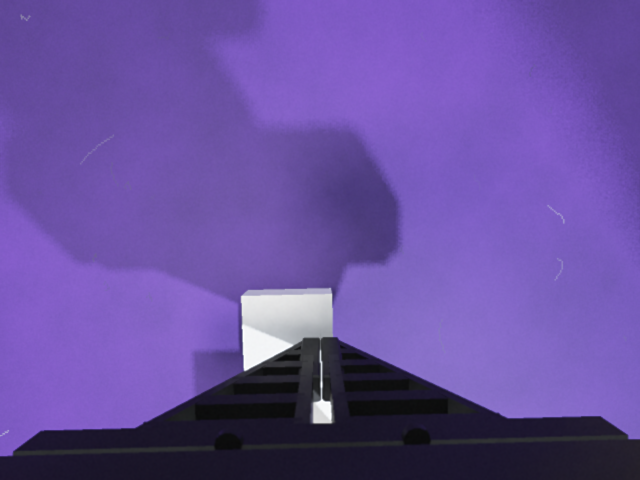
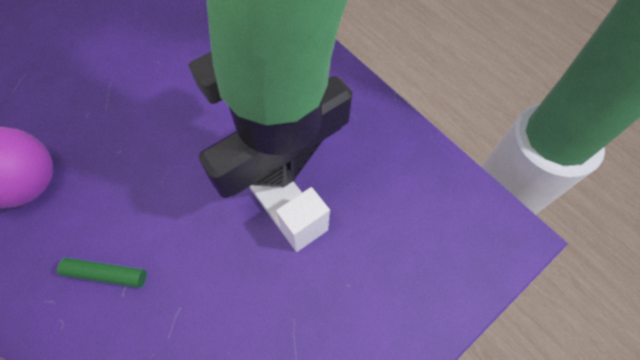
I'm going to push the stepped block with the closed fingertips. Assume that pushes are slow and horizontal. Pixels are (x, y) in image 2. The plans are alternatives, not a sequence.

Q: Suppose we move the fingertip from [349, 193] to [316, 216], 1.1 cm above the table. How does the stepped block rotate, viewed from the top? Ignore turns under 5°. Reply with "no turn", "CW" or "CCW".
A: CW

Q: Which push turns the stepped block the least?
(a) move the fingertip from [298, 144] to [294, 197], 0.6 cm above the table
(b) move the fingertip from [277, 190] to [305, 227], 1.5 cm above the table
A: (b)
